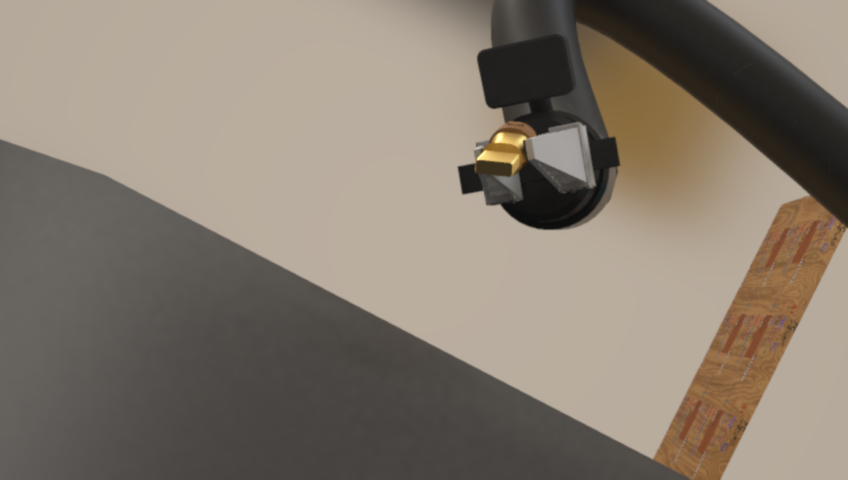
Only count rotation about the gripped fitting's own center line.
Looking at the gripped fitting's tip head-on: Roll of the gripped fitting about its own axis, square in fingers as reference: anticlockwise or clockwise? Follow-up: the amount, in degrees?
Clockwise, 17°
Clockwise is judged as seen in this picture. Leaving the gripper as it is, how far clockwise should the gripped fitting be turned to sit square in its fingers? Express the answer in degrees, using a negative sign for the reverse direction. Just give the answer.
-17
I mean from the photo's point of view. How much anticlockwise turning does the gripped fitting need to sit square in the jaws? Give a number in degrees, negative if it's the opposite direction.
17
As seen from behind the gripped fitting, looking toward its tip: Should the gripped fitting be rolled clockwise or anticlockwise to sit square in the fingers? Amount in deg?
Clockwise, 17°
